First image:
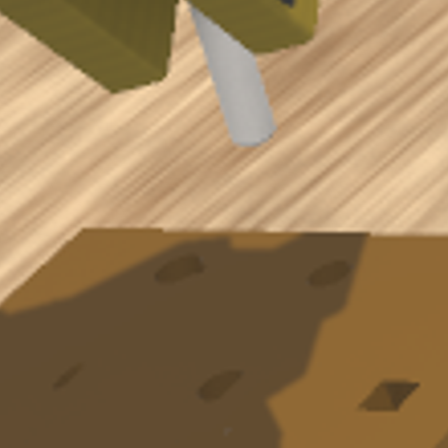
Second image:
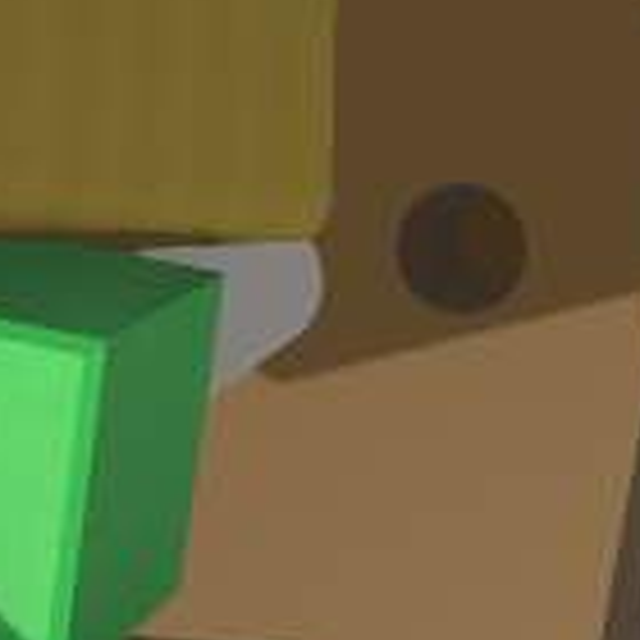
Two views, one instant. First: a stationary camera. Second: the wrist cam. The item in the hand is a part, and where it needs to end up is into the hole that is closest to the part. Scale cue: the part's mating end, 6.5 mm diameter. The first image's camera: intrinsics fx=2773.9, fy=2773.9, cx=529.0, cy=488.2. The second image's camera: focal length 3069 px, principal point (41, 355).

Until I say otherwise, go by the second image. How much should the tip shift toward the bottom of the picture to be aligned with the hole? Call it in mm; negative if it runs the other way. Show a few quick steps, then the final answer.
Tip at (256, 275), hole at (461, 249)
Gap along the axis ≈ 25.3 mm
Pushed straight in, it lands at (388, 250)
Its miss has a component of 2.5 px toward the bottom of the picture
Scale that way ≈ 19.27 px/mm
Offset = 2.5 / 19.27 = 0.1 mm
Answer: -0.1

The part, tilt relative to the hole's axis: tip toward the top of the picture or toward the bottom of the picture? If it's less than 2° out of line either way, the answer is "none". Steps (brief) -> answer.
Tip at (256, 275)
30 mm back along its center line: (26, 413)
If it were straight, that would be at (22, 320)
The difference has a component of 93.5 px toward the bottom of the picture
At about 28.27 px/mm, that's 93.5 / 28.27 = 3.3 mm
Its back end leans asin(3.3 / 30) = 6° that way, so its tip points toward the top of the picture
Answer: Up

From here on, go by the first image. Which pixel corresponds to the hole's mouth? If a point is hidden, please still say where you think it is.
(329, 274)

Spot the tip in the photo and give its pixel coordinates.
(255, 138)

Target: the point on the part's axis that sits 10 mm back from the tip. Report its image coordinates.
(235, 75)

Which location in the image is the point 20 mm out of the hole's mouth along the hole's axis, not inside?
(279, 156)

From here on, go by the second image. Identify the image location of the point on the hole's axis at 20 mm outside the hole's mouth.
(368, 268)

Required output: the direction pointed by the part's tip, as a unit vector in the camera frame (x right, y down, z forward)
[0.34, -0.19, 0.92]

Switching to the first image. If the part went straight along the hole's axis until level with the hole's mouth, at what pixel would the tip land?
(319, 288)
